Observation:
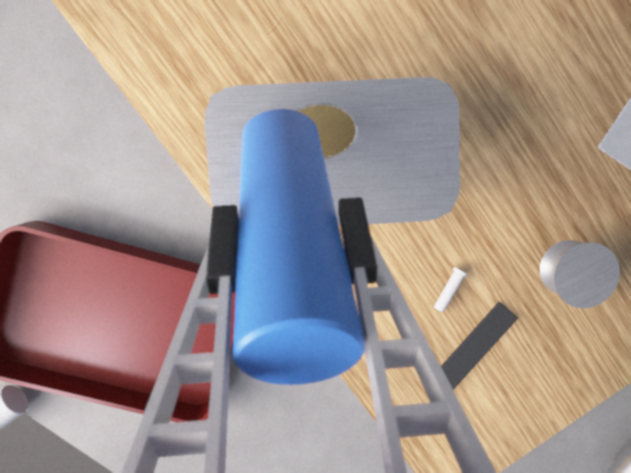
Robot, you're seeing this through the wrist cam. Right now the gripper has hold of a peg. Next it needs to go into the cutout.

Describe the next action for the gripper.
Tilt the peg's rear end 26.9° toward the top of the picture, pivoting on its tip. Move the peg 19.5 mm to the right and 1.6 mm toward the top of the picture. Then guide it straight in.
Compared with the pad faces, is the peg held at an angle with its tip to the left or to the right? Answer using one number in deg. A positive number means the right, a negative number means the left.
-0.9
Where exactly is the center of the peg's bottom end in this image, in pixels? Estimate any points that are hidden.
(280, 133)
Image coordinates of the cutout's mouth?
(320, 131)
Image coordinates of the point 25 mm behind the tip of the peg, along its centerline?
(282, 160)
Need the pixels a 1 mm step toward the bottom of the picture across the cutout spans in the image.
2.1
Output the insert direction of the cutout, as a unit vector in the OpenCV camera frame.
[-0.06, -0.17, 0.98]
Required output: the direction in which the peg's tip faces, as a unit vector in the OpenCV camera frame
[-0.09, -0.59, 0.80]
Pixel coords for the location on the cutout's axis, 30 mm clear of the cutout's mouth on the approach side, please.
(326, 129)
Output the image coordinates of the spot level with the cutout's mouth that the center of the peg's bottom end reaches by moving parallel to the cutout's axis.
(280, 134)
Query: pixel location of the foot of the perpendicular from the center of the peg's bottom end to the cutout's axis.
(323, 130)
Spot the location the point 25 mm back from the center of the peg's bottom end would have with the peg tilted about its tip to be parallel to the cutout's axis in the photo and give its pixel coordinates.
(280, 132)
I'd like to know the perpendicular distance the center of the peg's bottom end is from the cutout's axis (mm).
19.5
